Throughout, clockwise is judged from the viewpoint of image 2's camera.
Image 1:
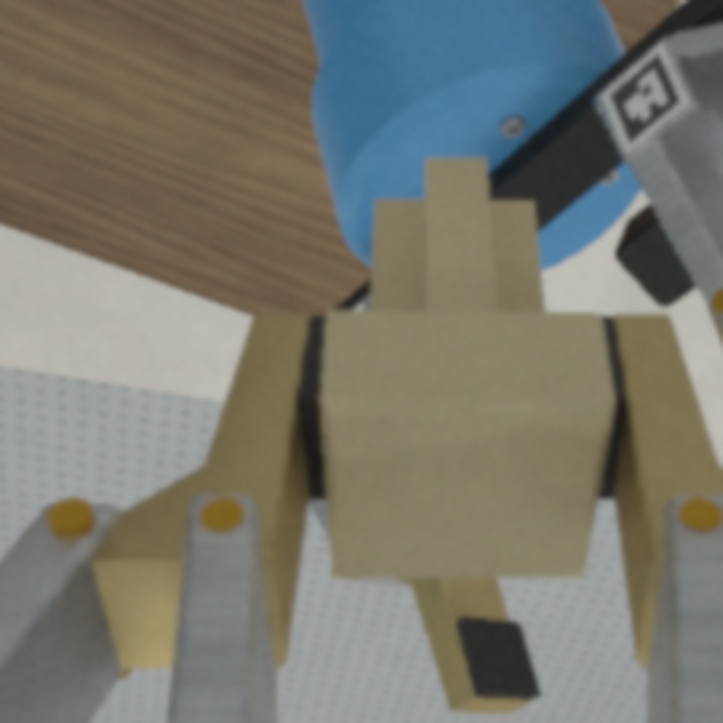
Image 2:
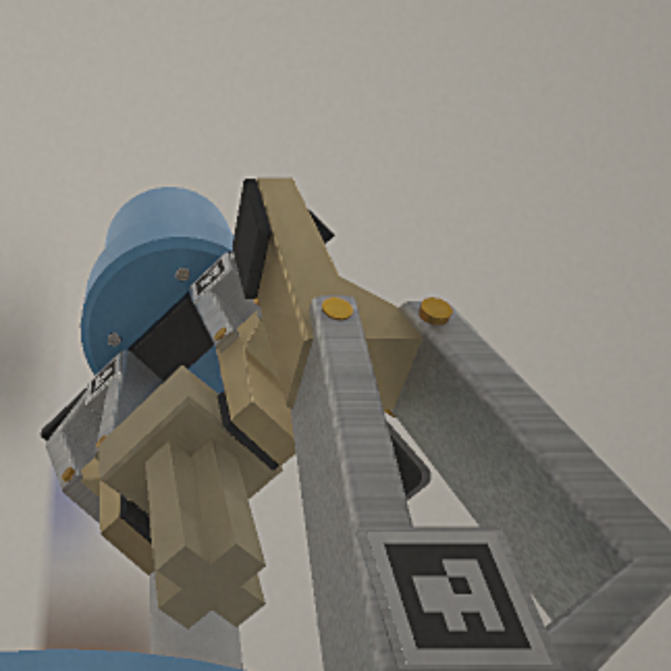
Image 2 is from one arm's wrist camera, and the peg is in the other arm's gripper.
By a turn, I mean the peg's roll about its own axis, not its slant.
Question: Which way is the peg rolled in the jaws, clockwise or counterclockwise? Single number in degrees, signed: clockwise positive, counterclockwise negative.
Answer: -2
